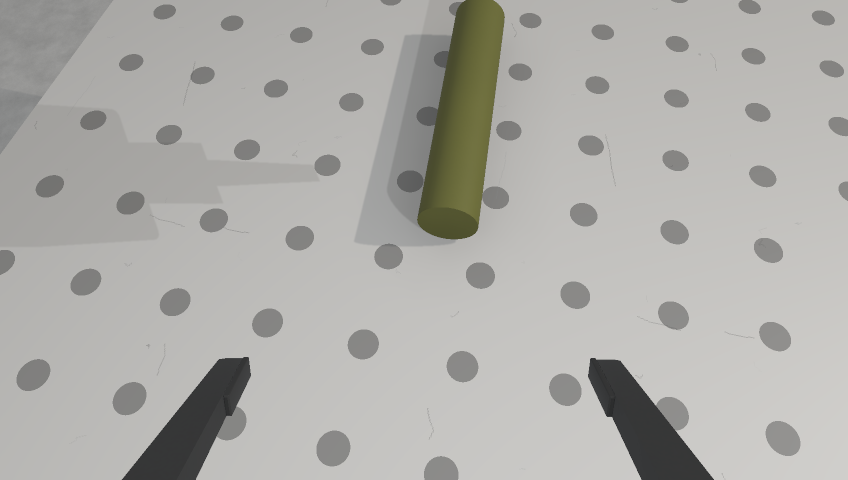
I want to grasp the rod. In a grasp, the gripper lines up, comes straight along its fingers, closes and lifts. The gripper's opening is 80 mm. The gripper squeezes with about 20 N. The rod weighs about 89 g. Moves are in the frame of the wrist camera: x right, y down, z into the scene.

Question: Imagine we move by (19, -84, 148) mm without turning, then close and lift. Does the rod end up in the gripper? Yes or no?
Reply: No

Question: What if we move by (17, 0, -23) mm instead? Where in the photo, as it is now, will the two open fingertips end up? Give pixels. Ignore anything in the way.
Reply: (298, 392) and (707, 393)

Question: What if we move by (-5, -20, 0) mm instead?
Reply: (230, 280) and (568, 281)

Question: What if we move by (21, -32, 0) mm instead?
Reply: (338, 229) and (676, 230)

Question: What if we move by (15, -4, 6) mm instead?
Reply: (317, 344) and (639, 345)
